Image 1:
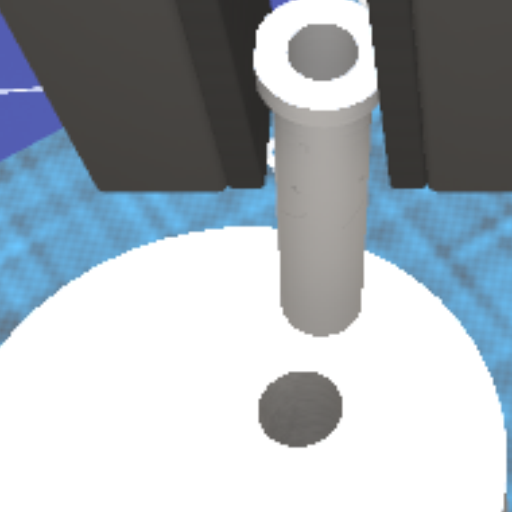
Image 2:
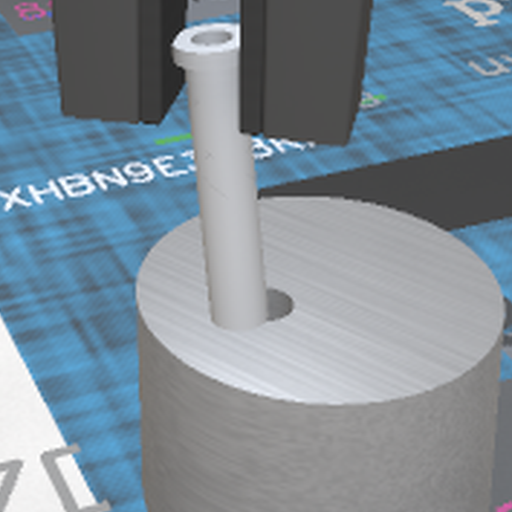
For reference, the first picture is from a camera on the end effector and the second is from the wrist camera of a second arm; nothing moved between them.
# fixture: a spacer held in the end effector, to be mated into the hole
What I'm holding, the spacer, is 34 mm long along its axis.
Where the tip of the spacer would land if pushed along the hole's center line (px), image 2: [239, 340]
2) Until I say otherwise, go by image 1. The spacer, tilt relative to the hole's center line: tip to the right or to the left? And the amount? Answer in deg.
5° left
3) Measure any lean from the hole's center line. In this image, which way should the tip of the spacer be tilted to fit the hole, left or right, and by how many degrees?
Right, 5 degrees
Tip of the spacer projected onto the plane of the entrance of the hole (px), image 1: [325, 321]
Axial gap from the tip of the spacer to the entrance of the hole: 3.4 mm
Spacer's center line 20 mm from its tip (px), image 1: [322, 168]
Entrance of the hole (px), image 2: [264, 303]
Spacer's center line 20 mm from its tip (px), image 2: [223, 156]
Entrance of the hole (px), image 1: [300, 408]
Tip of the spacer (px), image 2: [239, 315]
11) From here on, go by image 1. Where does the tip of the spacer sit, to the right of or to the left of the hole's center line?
Right
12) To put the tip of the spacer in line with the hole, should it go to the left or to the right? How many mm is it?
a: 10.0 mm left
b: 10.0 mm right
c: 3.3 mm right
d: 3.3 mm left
d
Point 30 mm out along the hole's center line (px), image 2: [266, 77]
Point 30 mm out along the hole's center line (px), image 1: [252, 195]
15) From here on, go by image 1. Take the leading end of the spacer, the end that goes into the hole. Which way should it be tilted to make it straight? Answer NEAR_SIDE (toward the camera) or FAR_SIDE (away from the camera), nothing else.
NEAR_SIDE
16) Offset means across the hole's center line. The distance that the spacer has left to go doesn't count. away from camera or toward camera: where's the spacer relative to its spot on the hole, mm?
away from camera, 7.3 mm
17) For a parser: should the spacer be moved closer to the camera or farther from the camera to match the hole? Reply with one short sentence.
It should be moved closer to the camera.
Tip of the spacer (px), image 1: [321, 300]
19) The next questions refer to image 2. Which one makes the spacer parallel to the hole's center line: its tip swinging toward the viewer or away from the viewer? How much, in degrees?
4° away
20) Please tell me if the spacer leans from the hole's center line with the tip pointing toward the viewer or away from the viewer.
Toward
